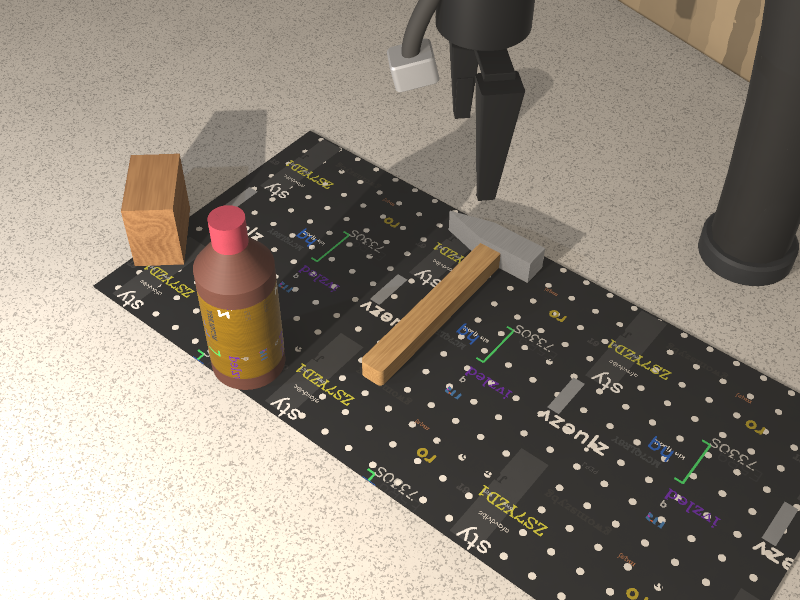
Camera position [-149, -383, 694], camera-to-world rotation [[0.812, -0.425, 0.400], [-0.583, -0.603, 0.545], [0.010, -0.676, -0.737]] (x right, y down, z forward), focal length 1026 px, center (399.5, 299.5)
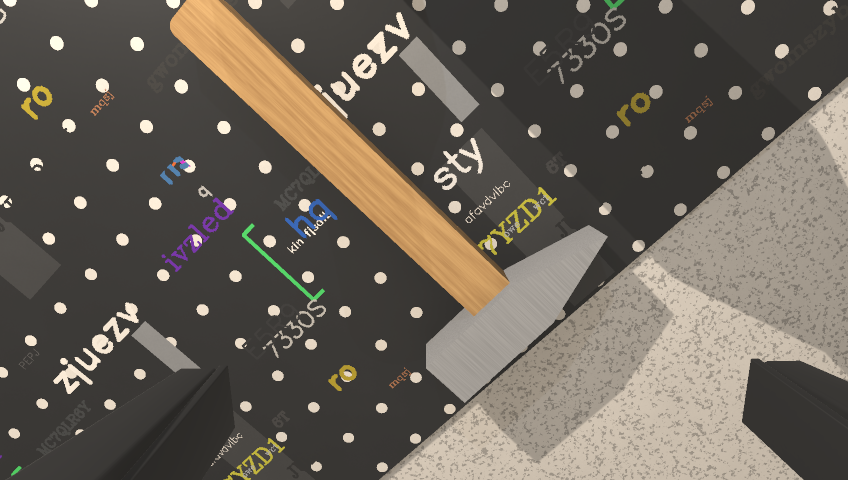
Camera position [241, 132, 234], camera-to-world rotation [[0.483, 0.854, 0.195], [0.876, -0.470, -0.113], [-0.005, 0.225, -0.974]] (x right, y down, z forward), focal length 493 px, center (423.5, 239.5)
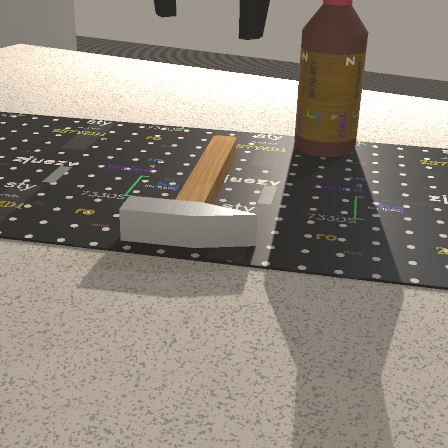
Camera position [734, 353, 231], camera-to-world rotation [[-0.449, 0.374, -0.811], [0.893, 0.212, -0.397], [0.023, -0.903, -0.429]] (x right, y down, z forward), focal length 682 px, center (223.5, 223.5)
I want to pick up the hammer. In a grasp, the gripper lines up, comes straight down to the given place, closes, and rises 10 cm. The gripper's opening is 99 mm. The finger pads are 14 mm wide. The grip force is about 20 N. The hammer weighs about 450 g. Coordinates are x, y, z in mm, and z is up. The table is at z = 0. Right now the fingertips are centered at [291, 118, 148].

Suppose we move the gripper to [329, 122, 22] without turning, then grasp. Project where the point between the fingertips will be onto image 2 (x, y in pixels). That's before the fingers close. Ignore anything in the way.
[499, 308]

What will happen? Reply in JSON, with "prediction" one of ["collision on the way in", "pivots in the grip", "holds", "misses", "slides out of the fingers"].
{"prediction": "holds"}

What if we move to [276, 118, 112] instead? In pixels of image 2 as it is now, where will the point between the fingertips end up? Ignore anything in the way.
[444, 272]

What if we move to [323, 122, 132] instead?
[557, 455]

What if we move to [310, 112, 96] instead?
[478, 360]
